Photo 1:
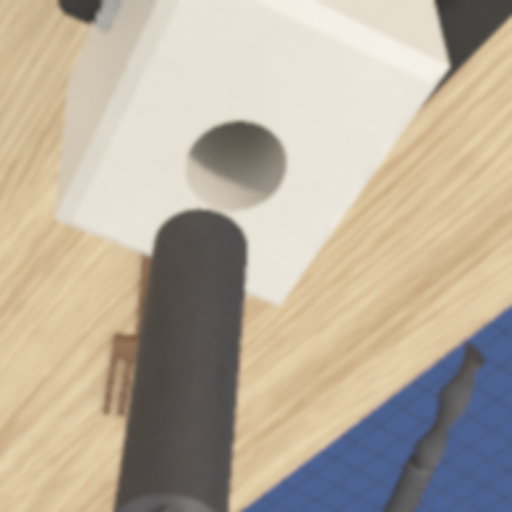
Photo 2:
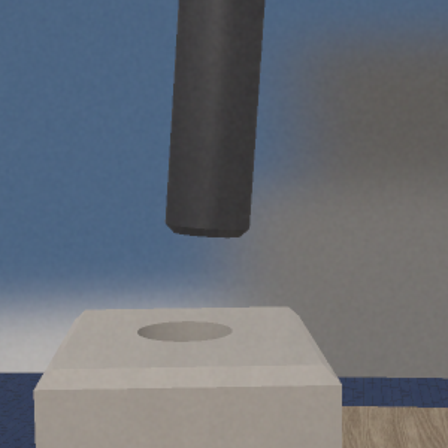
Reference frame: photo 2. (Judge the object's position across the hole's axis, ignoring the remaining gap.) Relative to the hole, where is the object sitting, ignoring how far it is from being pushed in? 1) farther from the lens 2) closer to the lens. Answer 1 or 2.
1

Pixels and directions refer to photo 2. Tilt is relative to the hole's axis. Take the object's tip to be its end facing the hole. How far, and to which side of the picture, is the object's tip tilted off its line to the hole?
4° to the left

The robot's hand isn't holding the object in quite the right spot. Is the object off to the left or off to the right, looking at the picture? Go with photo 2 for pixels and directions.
It's off to the right.

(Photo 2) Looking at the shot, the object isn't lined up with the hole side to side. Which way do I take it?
Left

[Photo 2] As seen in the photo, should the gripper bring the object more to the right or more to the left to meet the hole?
It should bring it more to the left.
